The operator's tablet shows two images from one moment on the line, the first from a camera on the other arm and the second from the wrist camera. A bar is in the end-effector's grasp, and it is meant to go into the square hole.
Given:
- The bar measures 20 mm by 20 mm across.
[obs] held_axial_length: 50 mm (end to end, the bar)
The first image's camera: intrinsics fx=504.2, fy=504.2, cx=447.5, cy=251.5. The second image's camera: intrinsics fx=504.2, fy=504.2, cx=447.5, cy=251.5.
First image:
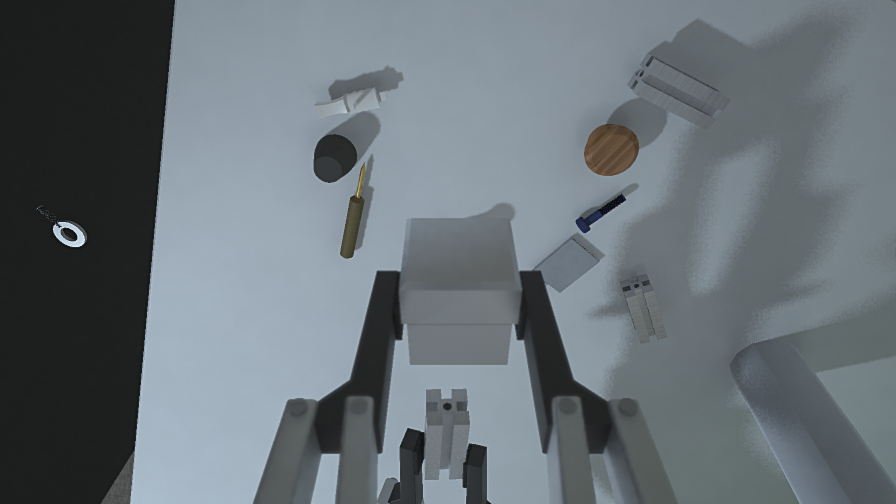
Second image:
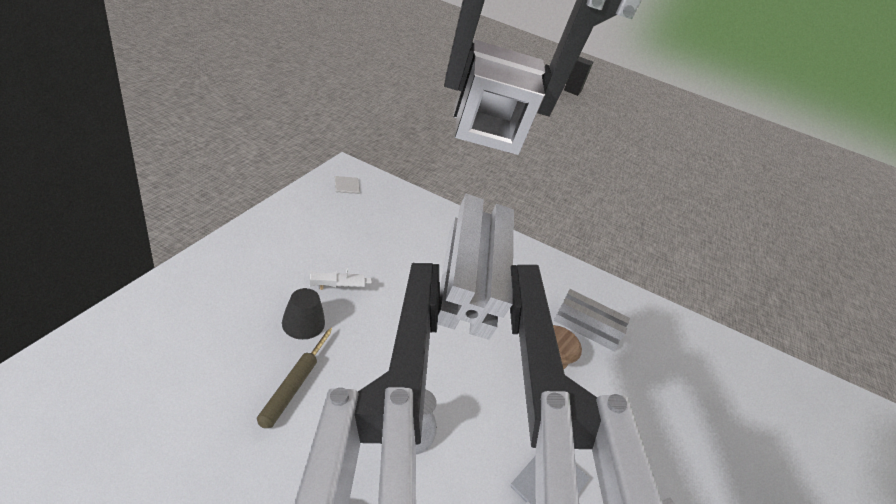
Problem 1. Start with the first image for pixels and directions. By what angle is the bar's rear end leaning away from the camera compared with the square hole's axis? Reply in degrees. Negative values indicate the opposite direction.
-1

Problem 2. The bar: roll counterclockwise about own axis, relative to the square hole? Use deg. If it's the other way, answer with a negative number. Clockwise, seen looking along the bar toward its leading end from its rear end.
-3

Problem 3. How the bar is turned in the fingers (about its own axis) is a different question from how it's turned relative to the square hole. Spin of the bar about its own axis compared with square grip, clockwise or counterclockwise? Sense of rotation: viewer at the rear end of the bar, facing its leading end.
clockwise

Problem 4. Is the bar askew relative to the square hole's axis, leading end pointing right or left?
right

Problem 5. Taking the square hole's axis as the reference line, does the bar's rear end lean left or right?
left

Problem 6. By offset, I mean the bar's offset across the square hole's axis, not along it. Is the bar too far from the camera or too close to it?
Too far from the camera, by 11 mm.

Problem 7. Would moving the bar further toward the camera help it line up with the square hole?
Yes

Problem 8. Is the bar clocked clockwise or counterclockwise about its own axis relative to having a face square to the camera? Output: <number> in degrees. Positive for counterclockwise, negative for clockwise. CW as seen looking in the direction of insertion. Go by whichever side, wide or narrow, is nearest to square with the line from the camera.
-7
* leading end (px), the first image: x=447, y=406
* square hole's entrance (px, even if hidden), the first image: x=457, y=329
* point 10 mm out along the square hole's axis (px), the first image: x=457, y=346
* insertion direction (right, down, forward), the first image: [0.00, -0.78, -0.63]
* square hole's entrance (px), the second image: x=497, y=117
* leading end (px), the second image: x=480, y=220
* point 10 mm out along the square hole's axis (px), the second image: x=498, y=127
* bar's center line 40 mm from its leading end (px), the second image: x=474, y=292
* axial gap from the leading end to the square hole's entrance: 66 mm
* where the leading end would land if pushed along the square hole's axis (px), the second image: x=482, y=134
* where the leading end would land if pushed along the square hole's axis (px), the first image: x=447, y=308

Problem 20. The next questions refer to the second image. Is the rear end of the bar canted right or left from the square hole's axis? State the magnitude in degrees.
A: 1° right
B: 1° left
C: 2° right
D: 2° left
D

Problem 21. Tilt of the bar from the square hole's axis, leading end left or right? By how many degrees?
right, 2°
